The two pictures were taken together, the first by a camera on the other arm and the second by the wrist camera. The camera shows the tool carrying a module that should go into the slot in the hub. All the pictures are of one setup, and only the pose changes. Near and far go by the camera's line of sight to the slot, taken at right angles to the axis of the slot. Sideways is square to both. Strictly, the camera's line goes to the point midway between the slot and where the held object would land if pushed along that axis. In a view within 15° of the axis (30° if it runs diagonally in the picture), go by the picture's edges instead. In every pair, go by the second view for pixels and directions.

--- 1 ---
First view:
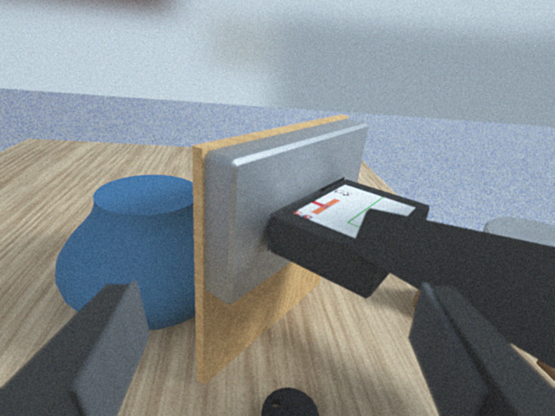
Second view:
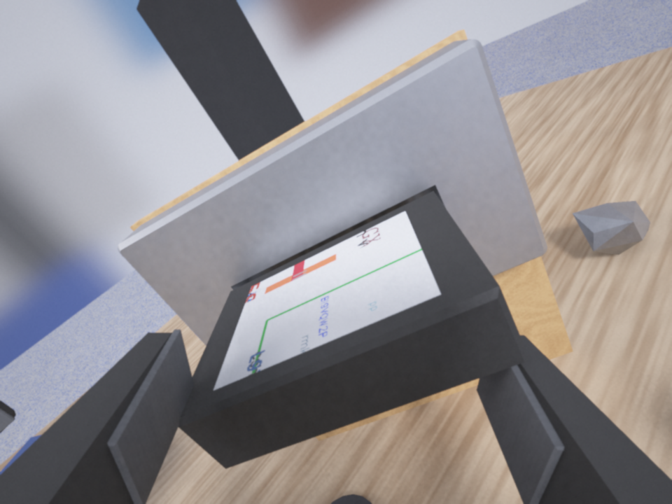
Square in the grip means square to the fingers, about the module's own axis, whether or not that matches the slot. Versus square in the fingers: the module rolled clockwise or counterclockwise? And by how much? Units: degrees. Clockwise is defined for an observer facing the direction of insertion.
29° counterclockwise

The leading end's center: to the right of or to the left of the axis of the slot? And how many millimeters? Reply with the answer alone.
1 mm left

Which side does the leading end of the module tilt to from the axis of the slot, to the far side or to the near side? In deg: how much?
0°

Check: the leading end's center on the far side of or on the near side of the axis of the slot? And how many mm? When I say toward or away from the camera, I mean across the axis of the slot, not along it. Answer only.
0 mm

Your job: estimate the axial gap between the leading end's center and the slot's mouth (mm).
1

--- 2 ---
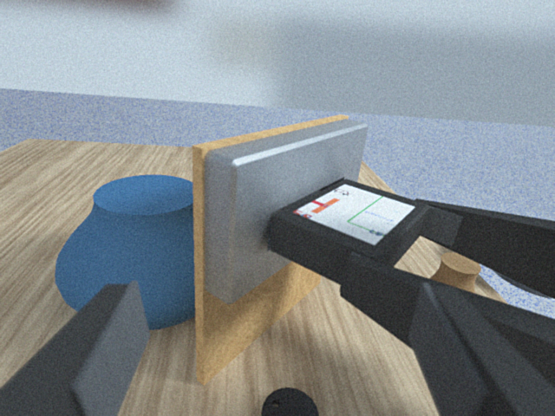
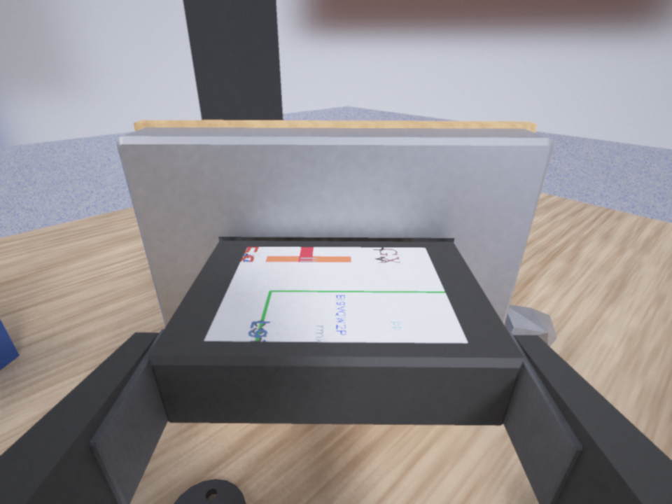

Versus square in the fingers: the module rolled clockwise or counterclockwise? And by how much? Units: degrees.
0°

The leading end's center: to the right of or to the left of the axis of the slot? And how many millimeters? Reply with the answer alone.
0 mm

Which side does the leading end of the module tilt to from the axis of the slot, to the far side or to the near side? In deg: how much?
0°

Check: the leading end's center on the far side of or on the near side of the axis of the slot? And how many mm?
0 mm

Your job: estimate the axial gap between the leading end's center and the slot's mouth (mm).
0

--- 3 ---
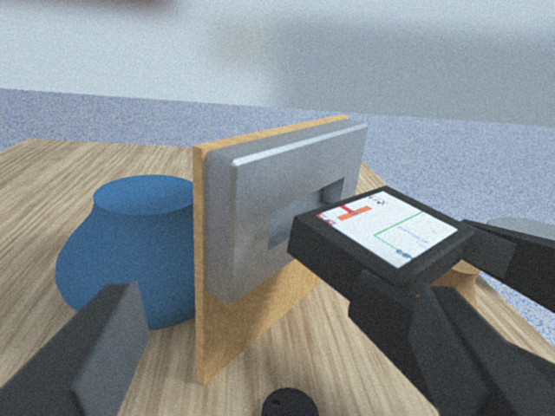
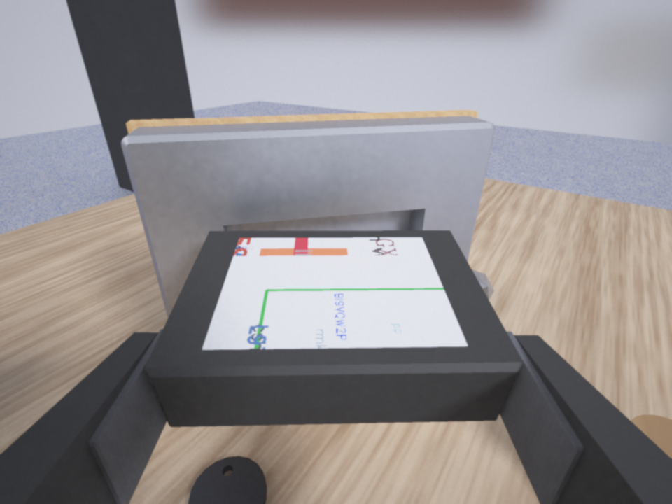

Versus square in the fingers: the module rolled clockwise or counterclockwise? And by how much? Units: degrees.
1° clockwise

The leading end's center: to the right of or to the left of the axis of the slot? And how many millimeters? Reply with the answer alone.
1 mm left

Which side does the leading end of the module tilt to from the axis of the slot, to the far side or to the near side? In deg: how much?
1° to the near side

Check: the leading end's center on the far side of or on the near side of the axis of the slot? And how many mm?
6 mm to the near side

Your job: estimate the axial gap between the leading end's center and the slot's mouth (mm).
18

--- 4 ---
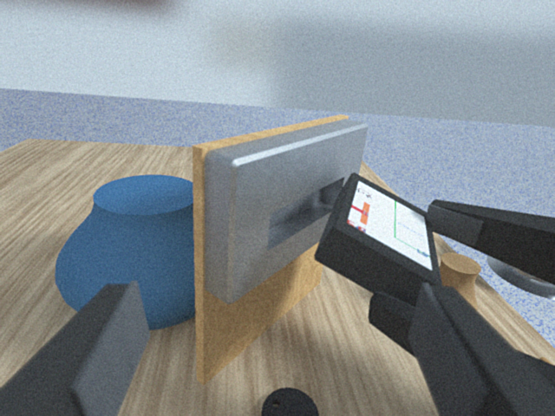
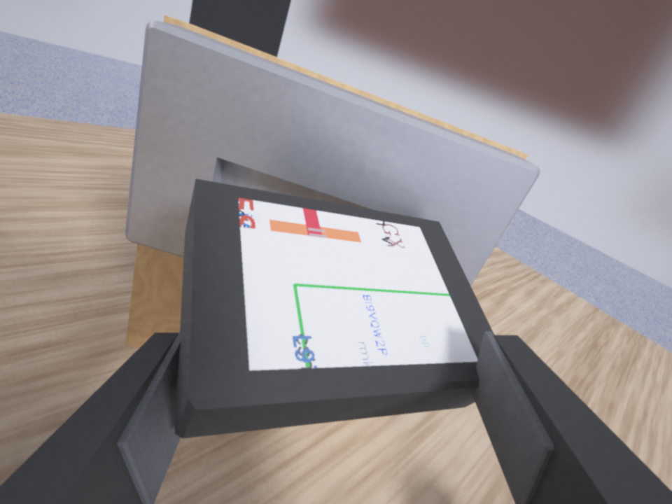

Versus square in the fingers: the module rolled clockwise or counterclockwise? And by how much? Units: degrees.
24° clockwise

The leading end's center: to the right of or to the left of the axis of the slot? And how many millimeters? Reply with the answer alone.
1 mm right

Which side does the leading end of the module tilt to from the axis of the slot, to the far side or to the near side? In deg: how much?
25° to the near side

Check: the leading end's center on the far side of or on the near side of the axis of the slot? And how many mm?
6 mm to the near side

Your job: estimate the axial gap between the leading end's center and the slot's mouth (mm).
14
